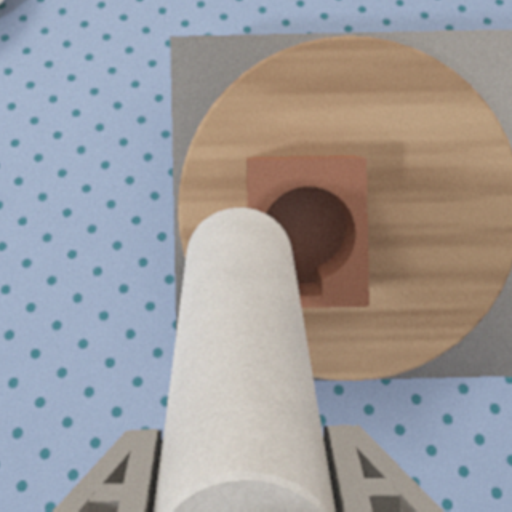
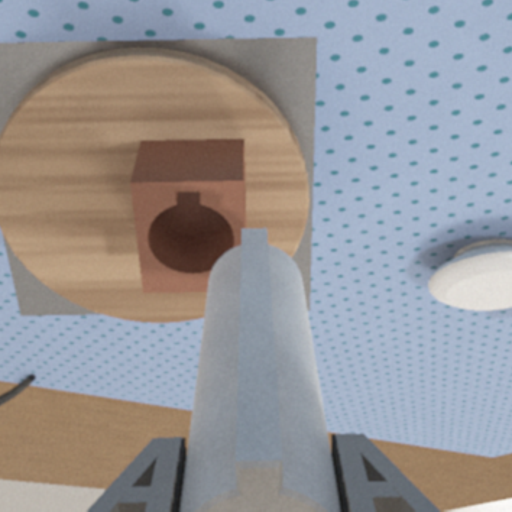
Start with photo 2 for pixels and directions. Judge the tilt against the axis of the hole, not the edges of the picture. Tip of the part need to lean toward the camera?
Yes

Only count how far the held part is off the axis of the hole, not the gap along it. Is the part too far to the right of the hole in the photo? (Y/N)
Y

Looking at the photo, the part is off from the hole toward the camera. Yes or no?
Yes

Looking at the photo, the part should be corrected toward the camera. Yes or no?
No

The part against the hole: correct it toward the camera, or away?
away
